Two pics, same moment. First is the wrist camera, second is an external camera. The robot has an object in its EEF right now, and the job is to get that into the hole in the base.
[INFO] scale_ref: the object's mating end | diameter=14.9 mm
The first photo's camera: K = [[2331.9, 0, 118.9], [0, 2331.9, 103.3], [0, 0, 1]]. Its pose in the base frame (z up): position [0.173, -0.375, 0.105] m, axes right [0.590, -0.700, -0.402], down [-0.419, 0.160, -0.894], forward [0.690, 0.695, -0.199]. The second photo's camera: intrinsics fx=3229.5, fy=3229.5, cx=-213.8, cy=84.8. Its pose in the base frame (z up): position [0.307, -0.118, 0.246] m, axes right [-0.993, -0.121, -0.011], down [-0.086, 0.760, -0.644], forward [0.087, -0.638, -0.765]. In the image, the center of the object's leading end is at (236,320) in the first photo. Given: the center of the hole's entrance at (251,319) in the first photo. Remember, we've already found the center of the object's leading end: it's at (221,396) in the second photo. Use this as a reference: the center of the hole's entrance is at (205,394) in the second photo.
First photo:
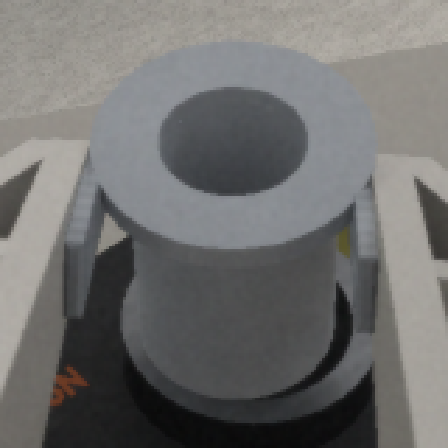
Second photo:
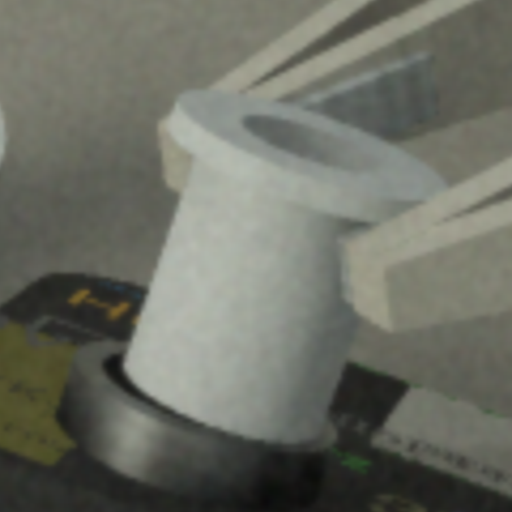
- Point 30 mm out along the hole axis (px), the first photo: (264,33)
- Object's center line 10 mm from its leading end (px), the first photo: (234,234)
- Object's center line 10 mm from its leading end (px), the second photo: (266,271)
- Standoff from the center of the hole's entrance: 0.4 mm
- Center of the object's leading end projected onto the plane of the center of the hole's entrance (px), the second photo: (220,401)
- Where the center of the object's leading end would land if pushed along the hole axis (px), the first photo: (236,324)

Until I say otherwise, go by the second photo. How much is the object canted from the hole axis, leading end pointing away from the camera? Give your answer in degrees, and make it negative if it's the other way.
+1

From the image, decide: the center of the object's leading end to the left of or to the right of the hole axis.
Right

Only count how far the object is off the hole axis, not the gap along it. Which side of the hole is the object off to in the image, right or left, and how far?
Right, 1.2 mm

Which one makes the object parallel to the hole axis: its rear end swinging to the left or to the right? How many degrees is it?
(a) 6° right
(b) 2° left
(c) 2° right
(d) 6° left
b

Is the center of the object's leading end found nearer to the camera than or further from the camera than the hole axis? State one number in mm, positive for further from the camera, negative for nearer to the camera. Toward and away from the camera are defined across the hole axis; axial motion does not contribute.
-0.5

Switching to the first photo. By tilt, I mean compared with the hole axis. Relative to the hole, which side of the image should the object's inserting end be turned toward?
Left

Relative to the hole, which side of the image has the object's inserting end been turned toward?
Right
